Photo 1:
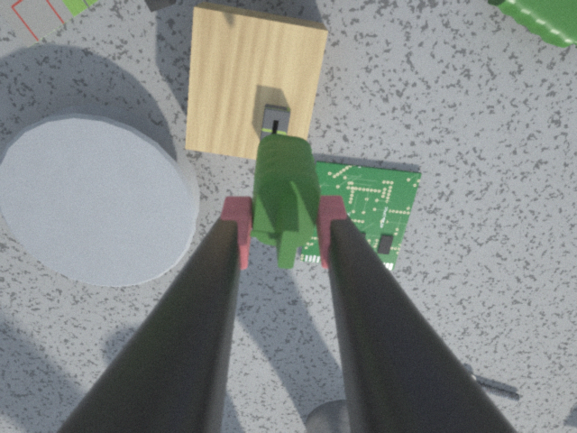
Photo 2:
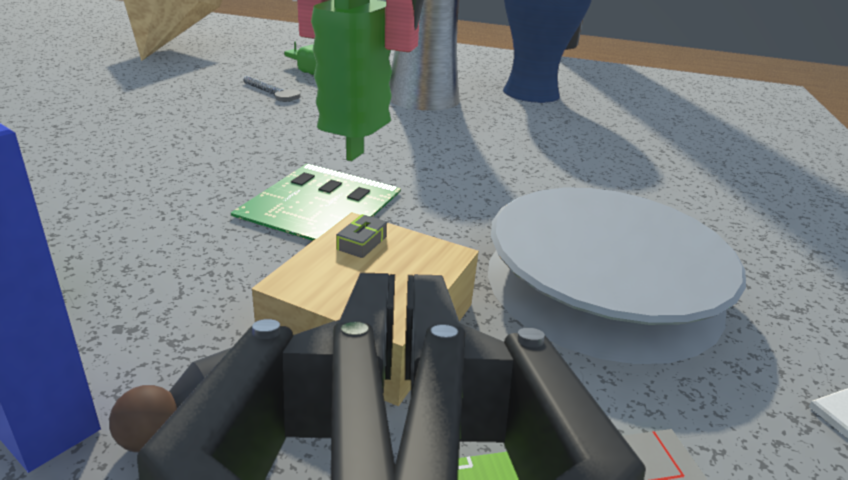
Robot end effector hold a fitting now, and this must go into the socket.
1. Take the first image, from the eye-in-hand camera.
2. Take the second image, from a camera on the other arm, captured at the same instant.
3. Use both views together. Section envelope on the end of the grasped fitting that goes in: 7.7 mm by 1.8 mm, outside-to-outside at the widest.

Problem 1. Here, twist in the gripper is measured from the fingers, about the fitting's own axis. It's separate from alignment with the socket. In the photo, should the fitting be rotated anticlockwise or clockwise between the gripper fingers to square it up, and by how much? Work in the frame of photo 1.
It should be rotated 8.4° anticlockwise between the fingers.
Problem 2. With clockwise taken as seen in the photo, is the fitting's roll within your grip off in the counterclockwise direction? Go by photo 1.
No
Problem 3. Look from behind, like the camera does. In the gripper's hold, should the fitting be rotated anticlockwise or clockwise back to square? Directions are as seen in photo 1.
It should be rotated anticlockwise by 8.4 degrees.
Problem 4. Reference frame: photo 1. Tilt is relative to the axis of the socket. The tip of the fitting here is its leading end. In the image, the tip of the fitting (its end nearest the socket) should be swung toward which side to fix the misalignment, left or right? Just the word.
right
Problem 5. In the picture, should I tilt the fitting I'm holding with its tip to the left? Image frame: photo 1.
No
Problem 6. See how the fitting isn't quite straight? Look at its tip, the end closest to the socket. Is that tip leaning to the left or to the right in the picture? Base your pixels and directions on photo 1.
Left
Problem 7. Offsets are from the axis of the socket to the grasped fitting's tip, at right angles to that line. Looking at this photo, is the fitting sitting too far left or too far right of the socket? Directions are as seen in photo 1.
It's sitting too far right.
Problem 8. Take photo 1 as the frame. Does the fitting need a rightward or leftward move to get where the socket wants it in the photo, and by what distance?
Leftward, 2.8 mm
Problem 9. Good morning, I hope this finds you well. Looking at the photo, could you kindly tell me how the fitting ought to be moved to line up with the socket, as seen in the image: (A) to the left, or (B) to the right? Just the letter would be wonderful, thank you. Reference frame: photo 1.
A
